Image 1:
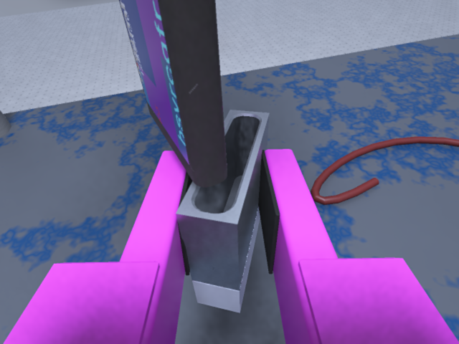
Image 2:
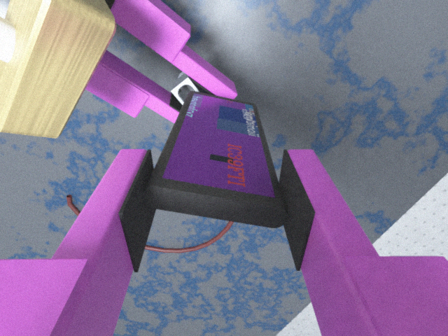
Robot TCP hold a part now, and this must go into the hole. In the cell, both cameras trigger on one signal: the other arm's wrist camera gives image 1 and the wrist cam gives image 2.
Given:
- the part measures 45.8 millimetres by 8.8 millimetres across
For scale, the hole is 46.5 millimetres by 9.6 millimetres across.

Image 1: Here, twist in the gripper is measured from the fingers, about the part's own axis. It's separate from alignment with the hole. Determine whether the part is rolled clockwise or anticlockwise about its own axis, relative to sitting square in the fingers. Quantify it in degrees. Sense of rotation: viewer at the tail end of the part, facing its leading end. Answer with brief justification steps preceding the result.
Across its leading end, its midline runs from [168, 142] to [196, 133]
Square in the fingers, that would run from [169, 143] to [194, 132]
So it's rolled about 11° clockwise
Final answer: 11 degrees clockwise

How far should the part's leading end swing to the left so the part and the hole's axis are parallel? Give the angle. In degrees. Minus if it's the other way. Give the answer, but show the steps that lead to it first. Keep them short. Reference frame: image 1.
Leading end at [182, 137]
30 mm back along its center line: [160, 25]
If it were straight, that would be at [162, 24]
The difference has a component of 1.8 px to the left
At about 4.55 px/mm, that's 1.8 / 4.55 = 0.4 mm
Its tail end leans asin(0.4 / 30) = 1° that way, so its leading end points to the right
Final answer: 1

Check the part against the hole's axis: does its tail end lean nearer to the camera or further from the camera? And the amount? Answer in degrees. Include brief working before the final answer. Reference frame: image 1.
Leading end at [182, 137]
30 mm back along its center line: [160, 25]
If it were straight, that would be at [162, 24]
The difference has a component of 1.1 px nearer to the camera
At about 1.04 px/mm, that's 1.1 / 1.04 = 1.1 mm
Its tail end leans asin(1.1 / 30) = 2° that way, so its leading end points further from the camera
Final answer: 2 degrees nearer

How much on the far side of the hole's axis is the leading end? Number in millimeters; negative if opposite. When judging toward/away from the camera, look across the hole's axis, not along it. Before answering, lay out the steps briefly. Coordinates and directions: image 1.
Image 1: leading end at [182, 137], hole at [232, 152]
Image 2: leading end at [222, 103], hole at [204, 115]
Let g be the gap along the axis, d the offset away from image 1's camera, and s the offset to the right in image 1
s ≈ -14.2 mm
In image 1 it looks 4.8 mm out along the axis: 0.81 g + 0.58 d + 0.06 s = 4.8
In image 2 it looks 10.3 mm across the axis (right is positive): 0.92 d - 0.4 s = 10.3
Solving: g = 3.4 mm, d = 5.0 mm
Final answer: 5.0

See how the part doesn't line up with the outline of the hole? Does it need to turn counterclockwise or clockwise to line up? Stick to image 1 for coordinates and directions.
clockwise

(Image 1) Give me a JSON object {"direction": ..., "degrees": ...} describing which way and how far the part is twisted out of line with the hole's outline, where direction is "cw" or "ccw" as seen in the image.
{"direction": "ccw", "degrees": 42}
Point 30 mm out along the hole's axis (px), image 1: [228, 41]
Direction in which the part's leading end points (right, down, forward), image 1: [0.05, 0.74, 0.67]
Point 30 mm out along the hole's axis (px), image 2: [201, 135]
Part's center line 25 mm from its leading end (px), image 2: [221, 117]
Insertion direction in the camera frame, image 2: [-0.01, -0.55, 0.84]
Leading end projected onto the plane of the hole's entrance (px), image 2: [222, 102]
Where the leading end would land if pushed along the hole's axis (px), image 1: [184, 147]
